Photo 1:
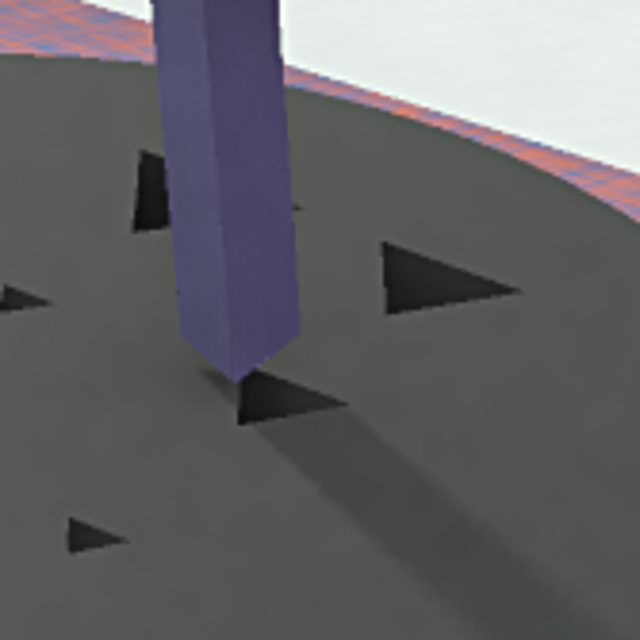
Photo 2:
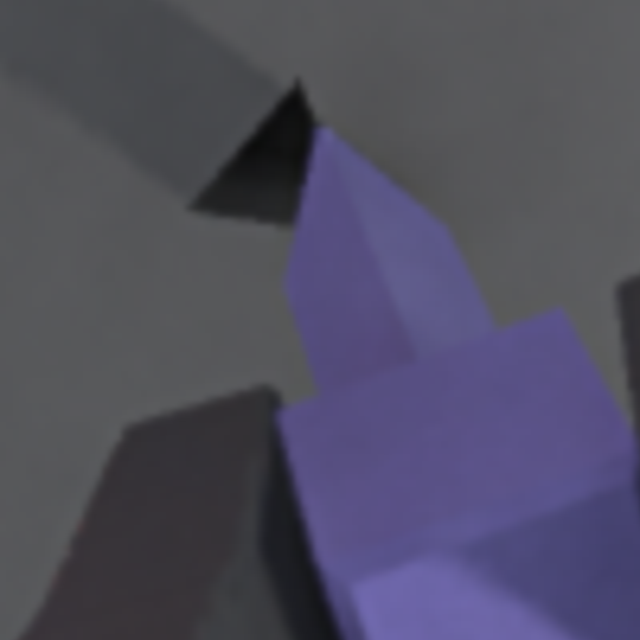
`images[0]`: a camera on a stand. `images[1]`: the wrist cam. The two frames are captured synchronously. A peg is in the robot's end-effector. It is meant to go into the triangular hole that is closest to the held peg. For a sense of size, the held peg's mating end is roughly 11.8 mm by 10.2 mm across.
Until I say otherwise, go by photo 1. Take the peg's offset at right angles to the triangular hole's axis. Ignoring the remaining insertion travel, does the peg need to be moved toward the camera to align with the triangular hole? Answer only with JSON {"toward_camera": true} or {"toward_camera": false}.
{"toward_camera": true}
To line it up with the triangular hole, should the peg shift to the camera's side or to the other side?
the camera's side
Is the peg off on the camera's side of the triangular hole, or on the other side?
the other side
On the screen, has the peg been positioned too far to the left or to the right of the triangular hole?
It has been positioned too far to the left.
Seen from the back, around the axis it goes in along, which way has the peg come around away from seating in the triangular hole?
Counterclockwise
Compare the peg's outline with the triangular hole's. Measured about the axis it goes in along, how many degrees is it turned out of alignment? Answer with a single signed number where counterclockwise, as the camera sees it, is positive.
+27 degrees
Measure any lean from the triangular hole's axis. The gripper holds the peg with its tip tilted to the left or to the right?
The tip is tilted to the right.
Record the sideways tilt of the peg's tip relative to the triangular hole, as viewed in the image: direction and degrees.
Right, 10°
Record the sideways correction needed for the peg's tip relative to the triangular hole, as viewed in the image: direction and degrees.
Left, 10°
